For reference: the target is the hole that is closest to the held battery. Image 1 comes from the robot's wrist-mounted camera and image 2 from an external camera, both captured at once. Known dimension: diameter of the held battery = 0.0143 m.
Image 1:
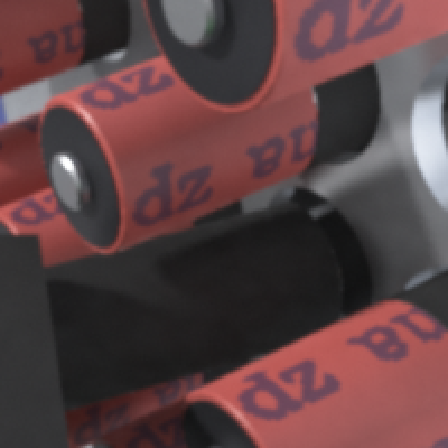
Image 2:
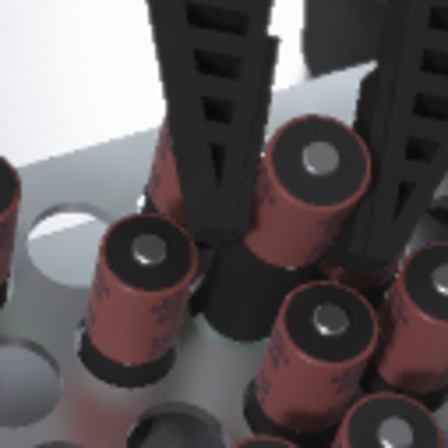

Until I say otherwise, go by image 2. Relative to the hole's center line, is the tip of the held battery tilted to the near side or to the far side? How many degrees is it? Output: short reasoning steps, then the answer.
If it were straight, the held battery would be seen about 34° from end-on
It's seen about 25° from end-on
Its tail end leans 34 - 25 = 9° to the near side, so its tip points to the far side
Answer: Far side, 9°
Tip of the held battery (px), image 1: (305, 269)
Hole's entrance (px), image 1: (315, 260)
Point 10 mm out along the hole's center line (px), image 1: (234, 296)
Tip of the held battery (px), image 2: (242, 300)
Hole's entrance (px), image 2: (238, 306)
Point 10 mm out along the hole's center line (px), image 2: (250, 272)
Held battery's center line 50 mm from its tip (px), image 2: (319, 161)
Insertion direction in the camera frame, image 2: [-0.08, 0.51, 0.86]
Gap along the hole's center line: 1.3 mm
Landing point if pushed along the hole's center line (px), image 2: (241, 305)
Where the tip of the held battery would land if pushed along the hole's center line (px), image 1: (315, 264)

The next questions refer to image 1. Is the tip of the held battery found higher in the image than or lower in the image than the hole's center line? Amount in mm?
Lower, 0.5 mm

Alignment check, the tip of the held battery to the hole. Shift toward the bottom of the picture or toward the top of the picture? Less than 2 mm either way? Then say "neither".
neither
